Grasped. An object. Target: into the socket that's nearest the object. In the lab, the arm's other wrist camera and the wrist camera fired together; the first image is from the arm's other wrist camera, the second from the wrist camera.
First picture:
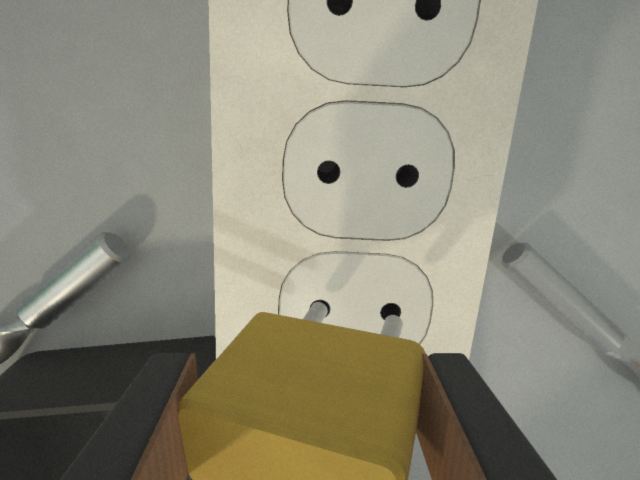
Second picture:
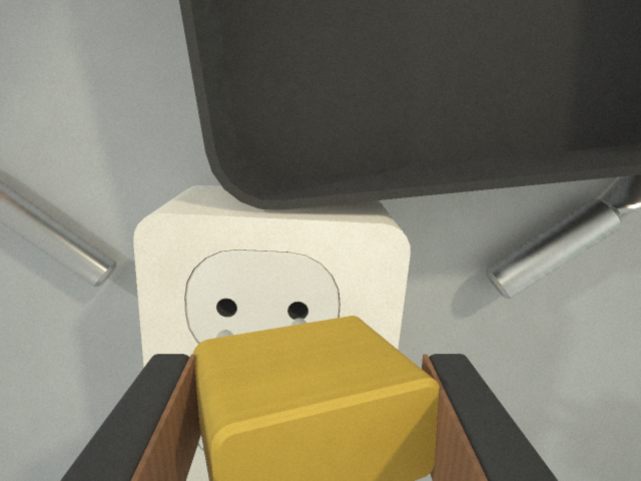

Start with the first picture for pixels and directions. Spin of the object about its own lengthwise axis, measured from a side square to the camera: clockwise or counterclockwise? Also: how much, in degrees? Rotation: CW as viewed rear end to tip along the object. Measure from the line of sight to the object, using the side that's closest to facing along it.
counterclockwise, 19.7°
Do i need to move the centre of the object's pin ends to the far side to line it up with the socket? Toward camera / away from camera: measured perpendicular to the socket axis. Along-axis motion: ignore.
yes
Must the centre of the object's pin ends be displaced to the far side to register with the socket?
yes
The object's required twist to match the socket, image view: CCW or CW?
CW
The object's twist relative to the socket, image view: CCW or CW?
CCW
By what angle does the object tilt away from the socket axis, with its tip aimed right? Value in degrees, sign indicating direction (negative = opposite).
20.7
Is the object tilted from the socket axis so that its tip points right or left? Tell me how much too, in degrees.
right, 20.7°
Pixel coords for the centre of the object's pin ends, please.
(356, 315)
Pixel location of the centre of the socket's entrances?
(355, 310)
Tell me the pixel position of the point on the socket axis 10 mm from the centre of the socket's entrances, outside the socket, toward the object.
(359, 329)
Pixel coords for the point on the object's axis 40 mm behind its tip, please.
(297, 438)
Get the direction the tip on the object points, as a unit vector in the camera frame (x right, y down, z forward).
[0.34, -0.37, 0.86]
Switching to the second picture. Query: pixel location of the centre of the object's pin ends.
(262, 331)
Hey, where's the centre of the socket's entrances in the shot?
(262, 309)
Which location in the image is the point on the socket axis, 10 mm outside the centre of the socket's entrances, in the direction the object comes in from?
(258, 328)
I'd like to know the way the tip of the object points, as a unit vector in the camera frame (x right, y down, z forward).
[-0.34, -0.21, 0.92]
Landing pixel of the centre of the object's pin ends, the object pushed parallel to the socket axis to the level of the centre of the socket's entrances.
(265, 317)
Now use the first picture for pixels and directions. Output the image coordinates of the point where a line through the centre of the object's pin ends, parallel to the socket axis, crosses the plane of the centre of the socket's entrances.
(353, 302)
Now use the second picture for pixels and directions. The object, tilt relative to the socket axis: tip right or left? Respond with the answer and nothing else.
left
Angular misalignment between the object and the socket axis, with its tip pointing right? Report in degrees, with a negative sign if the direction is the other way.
-18.4
